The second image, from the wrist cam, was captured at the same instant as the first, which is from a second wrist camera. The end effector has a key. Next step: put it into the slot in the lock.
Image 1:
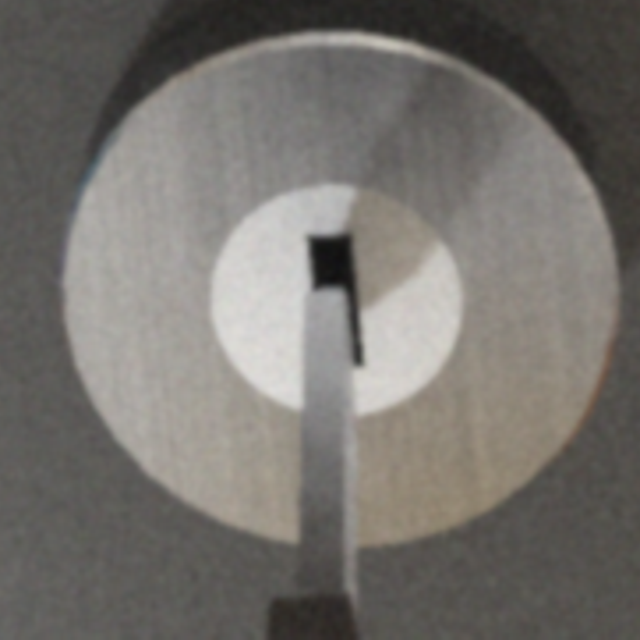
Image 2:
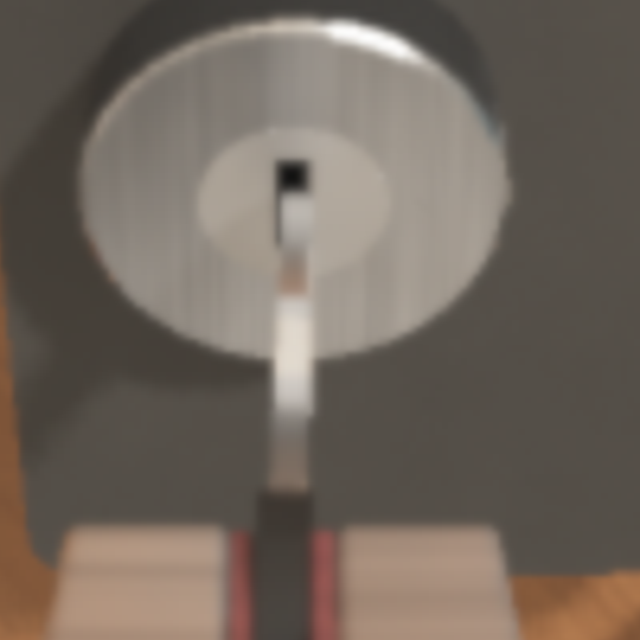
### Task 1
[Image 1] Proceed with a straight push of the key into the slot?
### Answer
Not yet. Move the key 0.9 mm towards the camera. Then push it straight in.
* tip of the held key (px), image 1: (330,327)
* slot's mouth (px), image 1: (336,301)
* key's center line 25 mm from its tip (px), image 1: (329,604)
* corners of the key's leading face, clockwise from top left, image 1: (309,309), (347,306), (351,344), (313,347)
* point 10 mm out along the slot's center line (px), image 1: (330,396)
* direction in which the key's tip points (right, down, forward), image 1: [0.04, -0.24, 0.97]
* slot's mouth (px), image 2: (293,204)
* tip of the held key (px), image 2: (298,205)
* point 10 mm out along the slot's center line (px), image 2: (294,296)
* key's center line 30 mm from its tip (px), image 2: (288,512)
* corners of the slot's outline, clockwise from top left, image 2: (276,159), (311,159), (311,247), (276,247)
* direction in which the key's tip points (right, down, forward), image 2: [0.03, -0.53, 0.85]
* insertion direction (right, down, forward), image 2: [0.00, -0.54, 0.84]
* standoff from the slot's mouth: 1.2 mm
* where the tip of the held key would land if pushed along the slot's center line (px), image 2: (298,194)
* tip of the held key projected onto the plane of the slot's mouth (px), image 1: (331,316)
